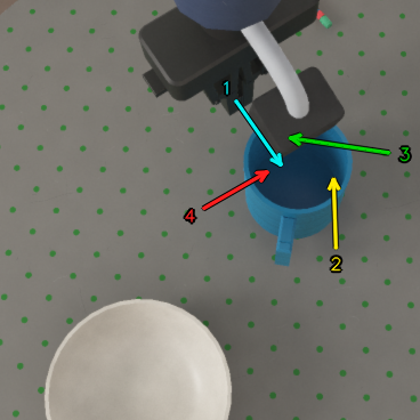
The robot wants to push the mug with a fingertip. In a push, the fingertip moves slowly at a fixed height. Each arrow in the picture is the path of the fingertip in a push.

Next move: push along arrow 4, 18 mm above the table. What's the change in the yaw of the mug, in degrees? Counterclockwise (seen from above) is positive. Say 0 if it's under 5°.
-44
